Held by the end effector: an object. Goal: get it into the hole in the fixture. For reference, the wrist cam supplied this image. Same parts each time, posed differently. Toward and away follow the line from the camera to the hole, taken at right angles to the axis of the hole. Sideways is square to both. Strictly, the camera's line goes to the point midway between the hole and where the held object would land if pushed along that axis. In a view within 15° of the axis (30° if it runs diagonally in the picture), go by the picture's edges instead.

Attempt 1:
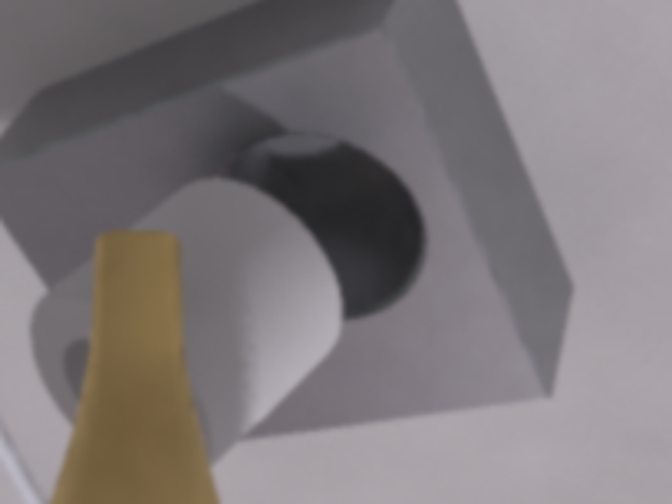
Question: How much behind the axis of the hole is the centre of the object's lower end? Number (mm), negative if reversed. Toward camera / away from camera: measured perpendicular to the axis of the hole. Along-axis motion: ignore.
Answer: 3
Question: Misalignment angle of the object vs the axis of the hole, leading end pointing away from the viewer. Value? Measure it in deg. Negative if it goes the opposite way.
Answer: -7
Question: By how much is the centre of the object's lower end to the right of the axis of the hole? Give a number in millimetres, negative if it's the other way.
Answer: -5
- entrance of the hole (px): (312, 232)
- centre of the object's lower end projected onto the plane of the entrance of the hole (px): (271, 231)
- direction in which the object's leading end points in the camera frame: [0.64, -0.57, 0.51]

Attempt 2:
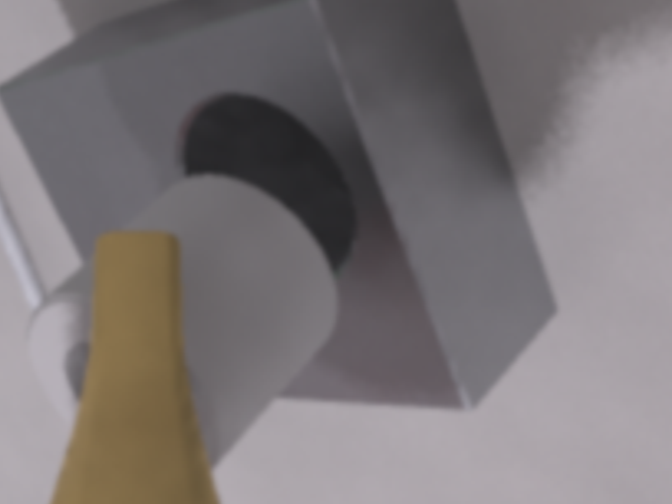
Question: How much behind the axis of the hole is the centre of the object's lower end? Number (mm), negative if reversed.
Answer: -1
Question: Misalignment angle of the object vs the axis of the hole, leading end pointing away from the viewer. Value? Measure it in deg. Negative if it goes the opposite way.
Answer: 2
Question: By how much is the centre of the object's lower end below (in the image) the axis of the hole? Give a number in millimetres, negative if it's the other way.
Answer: 6
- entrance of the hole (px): (261, 196)
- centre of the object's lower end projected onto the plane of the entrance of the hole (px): (291, 227)
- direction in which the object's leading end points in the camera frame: [0.59, -0.60, 0.54]

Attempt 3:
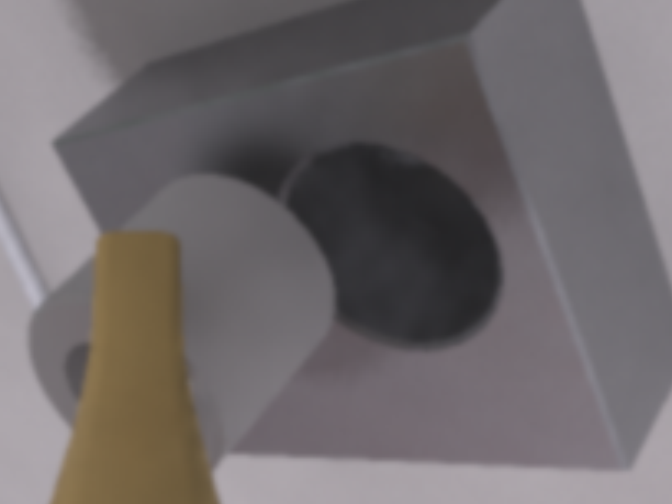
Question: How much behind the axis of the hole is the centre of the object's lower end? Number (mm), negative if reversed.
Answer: 14
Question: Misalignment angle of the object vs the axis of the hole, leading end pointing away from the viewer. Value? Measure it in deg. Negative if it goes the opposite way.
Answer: 0
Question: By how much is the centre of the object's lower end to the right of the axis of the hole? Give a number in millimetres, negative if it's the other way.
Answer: -13
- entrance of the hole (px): (383, 252)
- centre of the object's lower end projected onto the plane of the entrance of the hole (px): (259, 246)
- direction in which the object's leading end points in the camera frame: [0.57, -0.61, 0.55]

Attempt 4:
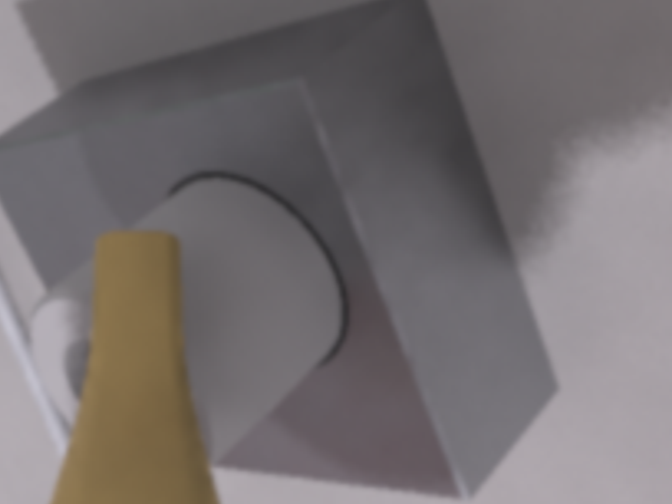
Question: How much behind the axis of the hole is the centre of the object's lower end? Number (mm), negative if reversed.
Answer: 0
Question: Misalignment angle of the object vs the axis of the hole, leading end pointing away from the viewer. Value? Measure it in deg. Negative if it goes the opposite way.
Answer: 0
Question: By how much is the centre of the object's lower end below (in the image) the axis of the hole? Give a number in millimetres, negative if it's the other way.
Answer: 0
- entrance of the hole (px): (249, 275)
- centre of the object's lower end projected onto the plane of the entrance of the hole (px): (249, 275)
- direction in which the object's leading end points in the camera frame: [0.64, -0.57, 0.51]

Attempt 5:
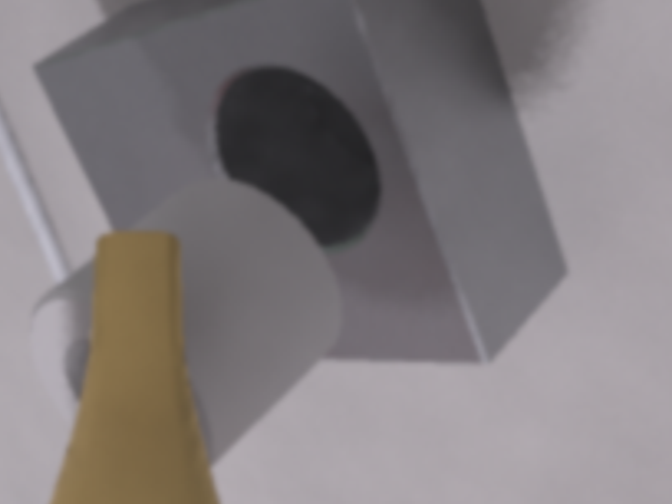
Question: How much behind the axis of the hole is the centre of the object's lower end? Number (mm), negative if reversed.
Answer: -6
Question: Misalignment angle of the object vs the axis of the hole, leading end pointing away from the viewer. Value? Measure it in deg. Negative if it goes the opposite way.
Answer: 0
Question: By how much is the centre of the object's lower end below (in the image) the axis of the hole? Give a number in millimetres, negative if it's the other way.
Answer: 8
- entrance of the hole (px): (290, 163)
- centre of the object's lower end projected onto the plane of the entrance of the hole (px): (348, 189)
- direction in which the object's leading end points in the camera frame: [0.64, -0.57, 0.51]

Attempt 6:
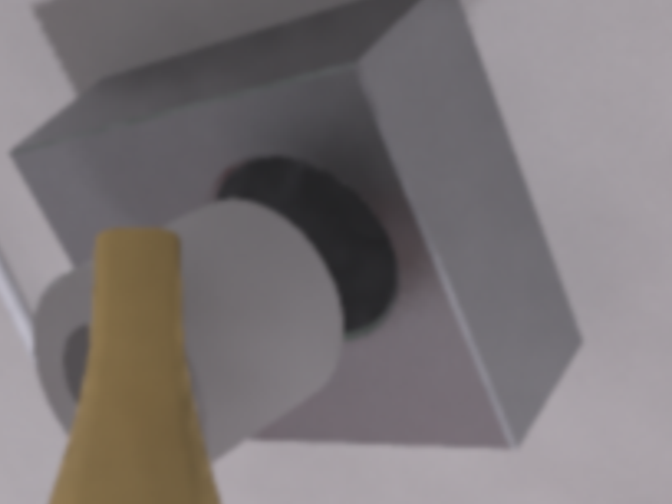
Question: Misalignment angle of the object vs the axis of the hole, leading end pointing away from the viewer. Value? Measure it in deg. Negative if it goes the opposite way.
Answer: 6
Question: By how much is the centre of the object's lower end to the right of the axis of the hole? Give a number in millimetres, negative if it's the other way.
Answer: 0
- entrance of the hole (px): (298, 252)
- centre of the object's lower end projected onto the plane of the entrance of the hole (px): (299, 253)
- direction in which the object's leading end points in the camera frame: [0.68, -0.40, 0.61]

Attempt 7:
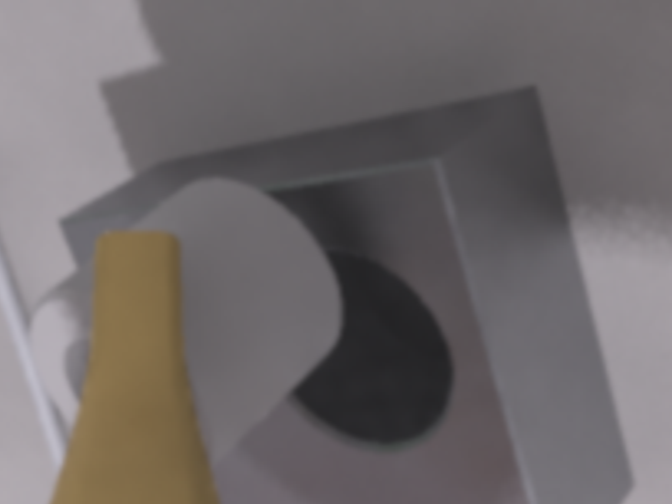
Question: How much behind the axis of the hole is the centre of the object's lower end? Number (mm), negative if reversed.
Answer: 1
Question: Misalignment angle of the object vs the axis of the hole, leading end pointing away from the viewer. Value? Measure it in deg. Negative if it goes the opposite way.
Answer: -6
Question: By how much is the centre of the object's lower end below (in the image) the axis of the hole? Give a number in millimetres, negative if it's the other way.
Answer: -16
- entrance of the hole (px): (348, 353)
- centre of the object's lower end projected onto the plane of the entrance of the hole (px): (269, 261)
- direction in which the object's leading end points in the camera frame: [0.64, -0.57, 0.51]
